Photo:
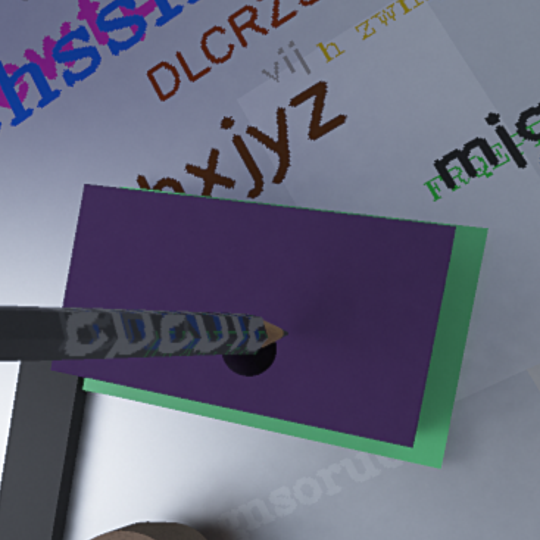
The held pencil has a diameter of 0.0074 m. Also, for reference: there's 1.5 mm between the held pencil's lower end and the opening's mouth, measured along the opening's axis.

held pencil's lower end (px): (286, 333)
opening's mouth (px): (248, 348)
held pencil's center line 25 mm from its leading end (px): (214, 333)
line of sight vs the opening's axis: 11 degrees
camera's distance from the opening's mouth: 16.7 cm
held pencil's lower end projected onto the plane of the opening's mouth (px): (287, 333)
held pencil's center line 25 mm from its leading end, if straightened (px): (262, 326)
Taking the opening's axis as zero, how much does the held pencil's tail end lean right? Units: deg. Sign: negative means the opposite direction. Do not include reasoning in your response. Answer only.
-19
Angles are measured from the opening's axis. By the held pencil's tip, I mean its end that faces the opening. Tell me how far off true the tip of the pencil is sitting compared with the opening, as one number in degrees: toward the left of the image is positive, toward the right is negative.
-19°
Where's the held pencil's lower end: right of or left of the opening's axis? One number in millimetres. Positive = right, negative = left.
7.3
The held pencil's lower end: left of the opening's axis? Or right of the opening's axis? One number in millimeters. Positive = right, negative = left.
7.3
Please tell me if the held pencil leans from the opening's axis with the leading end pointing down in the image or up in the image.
up
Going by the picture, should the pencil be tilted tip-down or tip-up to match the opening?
tip-down
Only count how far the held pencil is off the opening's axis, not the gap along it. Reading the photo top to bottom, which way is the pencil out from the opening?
Toward the top
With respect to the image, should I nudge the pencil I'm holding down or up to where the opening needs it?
down
